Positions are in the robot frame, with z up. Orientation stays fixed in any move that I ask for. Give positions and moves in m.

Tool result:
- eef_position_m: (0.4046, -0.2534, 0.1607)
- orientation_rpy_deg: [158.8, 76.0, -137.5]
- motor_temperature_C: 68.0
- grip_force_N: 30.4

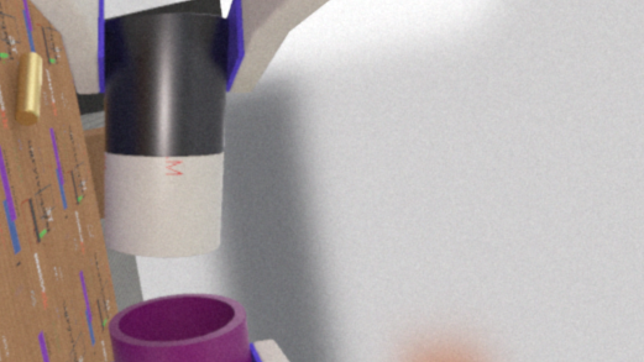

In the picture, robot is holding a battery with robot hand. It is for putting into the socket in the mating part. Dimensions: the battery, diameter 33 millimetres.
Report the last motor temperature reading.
68.0 C
